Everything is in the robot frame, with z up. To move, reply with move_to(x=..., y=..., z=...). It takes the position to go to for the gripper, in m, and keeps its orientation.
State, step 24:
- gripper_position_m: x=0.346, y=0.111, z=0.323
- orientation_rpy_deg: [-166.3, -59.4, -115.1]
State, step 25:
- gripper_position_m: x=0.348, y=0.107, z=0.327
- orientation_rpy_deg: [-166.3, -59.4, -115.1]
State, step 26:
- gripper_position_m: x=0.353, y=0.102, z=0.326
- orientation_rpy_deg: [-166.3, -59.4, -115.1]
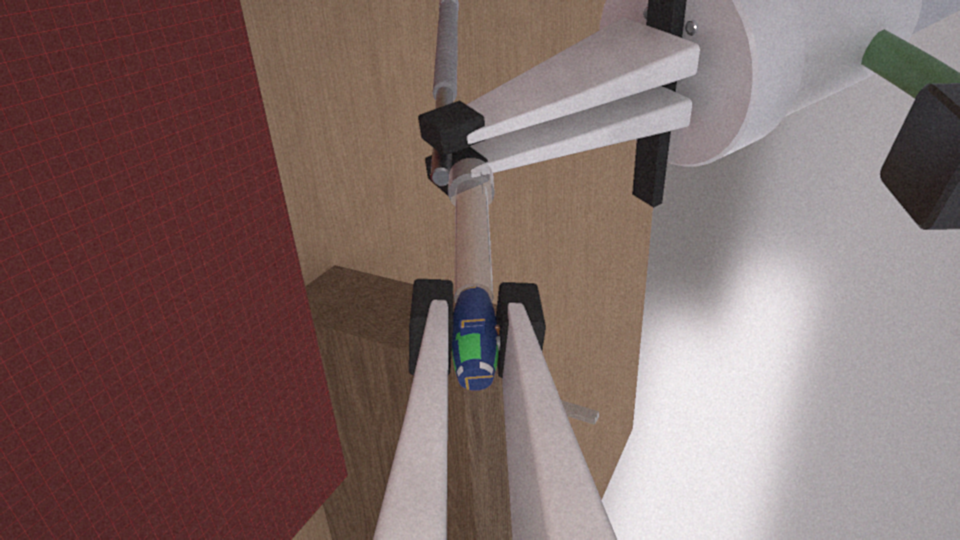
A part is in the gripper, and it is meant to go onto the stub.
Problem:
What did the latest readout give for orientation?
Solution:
[-166.3, -59.4, -115.1]
